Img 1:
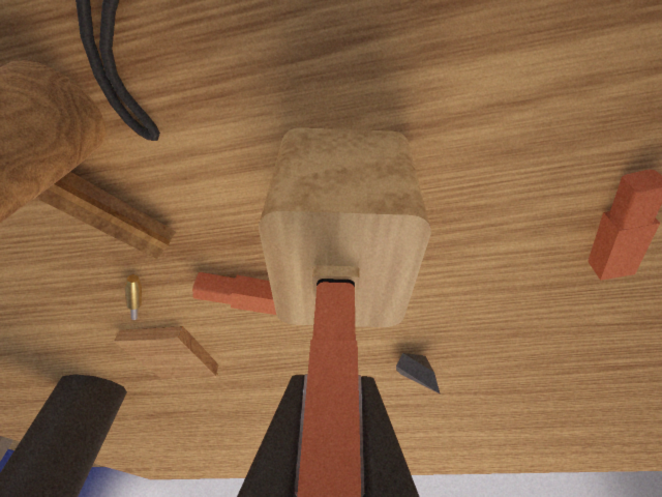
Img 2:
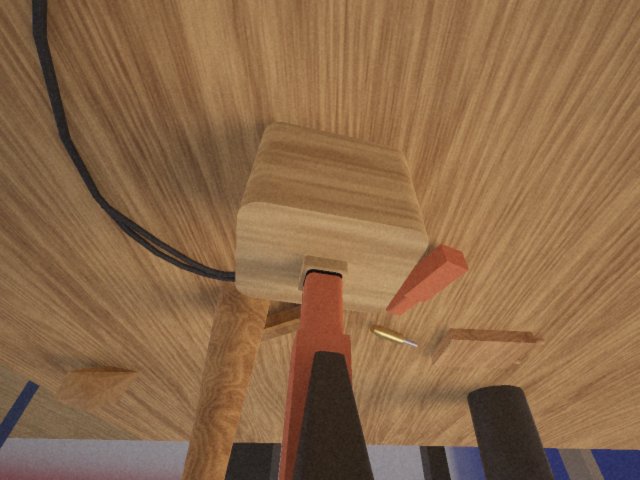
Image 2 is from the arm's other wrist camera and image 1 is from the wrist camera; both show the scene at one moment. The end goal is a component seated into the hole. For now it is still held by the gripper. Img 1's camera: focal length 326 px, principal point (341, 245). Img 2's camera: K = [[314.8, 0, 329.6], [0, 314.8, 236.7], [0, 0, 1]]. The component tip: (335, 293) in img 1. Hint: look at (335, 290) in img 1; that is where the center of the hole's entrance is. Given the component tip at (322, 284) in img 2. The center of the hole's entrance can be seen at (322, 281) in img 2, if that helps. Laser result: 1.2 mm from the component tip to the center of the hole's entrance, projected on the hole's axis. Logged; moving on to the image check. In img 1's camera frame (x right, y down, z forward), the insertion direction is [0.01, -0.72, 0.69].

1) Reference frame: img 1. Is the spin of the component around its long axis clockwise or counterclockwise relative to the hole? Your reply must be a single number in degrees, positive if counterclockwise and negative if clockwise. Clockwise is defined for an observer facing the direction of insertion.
0
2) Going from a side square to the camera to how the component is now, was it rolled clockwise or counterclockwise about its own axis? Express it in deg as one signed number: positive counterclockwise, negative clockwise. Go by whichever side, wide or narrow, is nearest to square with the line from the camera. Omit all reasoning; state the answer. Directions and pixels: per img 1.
0
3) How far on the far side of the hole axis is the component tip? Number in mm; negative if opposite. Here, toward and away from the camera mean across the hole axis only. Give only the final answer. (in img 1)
0.0
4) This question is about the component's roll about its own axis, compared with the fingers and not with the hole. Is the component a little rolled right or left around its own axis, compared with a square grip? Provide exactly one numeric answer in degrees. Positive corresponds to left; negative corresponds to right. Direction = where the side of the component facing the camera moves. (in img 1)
0
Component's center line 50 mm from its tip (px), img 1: (329, 477)
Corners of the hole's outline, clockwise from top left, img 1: (316, 278), (355, 279), (353, 301), (317, 300)
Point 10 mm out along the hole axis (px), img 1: (334, 316)
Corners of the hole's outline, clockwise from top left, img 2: (307, 267), (344, 273), (335, 293), (301, 288)
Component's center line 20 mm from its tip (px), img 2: (320, 339)
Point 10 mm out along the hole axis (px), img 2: (321, 306)
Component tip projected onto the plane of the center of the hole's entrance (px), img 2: (322, 281)
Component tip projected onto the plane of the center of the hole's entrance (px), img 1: (335, 290)
